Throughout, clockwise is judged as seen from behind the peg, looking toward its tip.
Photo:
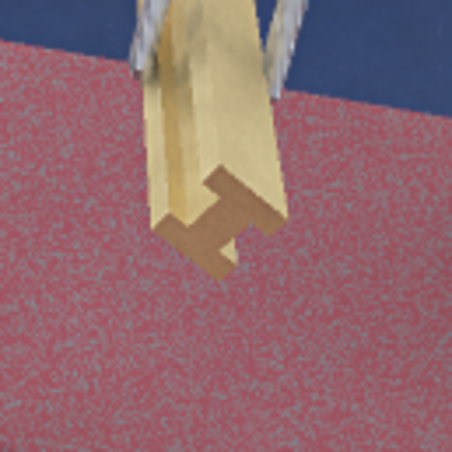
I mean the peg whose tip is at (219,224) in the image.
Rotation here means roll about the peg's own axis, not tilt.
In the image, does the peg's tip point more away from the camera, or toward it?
Toward
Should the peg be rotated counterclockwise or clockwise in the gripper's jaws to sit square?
Clockwise
